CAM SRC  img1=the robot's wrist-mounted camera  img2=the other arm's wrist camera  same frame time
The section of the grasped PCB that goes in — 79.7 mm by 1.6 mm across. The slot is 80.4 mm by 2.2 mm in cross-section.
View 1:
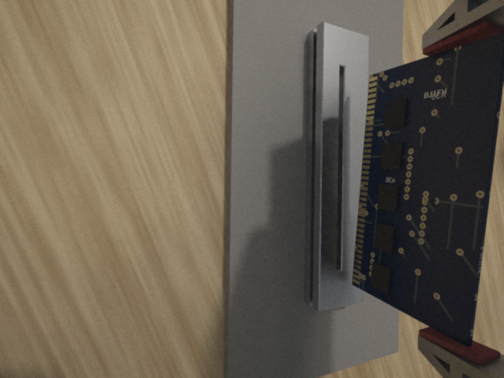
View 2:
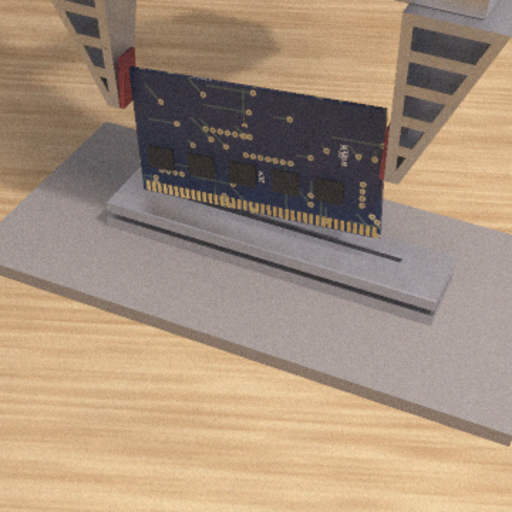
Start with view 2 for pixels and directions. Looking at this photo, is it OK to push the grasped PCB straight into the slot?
Not yet. Tilt the grasped PCB's rear end 5 degrees right and 2 degrees to the near side, pivoting on its leading end. Shift the grasped PCB 7.2 mm right and 2.6 mm to the far side. Then guide it straight in.
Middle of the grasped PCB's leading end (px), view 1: (361, 183)
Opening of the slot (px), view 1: (340, 168)
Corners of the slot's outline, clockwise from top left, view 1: (340, 68), (344, 69), (341, 267), (337, 267)
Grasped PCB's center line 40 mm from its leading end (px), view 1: (477, 195)
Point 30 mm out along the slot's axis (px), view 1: (410, 162)
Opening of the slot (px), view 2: (280, 224)
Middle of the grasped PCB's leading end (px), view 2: (257, 212)
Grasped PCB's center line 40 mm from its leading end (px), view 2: (252, 95)
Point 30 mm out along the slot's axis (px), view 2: (286, 142)
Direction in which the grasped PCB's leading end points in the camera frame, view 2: [0.05, 0.76, 0.65]
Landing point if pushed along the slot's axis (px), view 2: (256, 227)
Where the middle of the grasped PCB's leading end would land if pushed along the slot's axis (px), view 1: (350, 183)
